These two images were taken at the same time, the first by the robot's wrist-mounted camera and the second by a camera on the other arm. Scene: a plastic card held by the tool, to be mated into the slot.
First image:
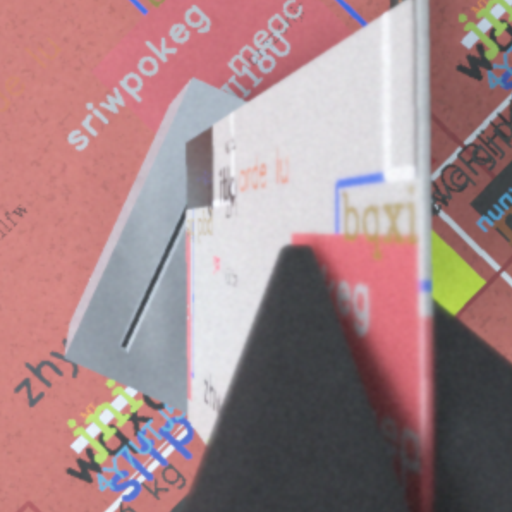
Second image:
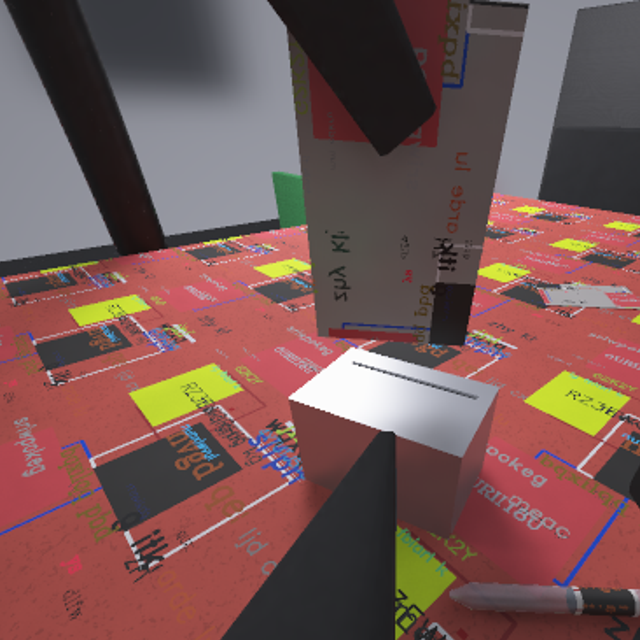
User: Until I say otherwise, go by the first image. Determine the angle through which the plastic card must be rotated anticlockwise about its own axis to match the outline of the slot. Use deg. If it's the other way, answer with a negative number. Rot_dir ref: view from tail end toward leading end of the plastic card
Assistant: -25
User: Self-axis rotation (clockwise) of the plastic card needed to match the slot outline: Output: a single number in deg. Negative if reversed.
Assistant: 25
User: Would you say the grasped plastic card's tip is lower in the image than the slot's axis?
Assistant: yes
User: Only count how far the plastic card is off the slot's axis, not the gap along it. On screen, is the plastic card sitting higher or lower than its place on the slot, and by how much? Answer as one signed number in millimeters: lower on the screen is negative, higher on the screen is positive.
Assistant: -7.9 mm
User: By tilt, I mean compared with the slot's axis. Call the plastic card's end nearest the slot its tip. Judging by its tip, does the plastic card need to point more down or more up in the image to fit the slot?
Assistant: up
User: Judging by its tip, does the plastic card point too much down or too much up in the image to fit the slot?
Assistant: down
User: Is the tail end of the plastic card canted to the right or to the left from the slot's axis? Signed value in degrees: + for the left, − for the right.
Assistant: -3
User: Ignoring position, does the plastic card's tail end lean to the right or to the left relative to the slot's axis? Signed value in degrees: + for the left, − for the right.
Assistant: -3
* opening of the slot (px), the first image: [175, 236]
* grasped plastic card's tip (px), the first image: [189, 280]
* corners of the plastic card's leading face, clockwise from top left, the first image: [185, 150], [190, 150], [192, 412], [187, 412]
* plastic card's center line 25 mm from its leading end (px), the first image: [220, 292]
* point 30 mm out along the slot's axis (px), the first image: [195, 244]
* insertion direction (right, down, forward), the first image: [-0.01, -0.04, 1.00]
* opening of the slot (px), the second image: [411, 379]
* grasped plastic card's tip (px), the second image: [391, 341]
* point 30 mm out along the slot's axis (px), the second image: [413, 306]
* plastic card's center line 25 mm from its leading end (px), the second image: [394, 273]
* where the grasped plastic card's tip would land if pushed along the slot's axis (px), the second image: [391, 379]
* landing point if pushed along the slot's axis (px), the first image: [178, 272]
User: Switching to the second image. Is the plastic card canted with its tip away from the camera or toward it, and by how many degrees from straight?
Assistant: Tip away from the camera, 3°
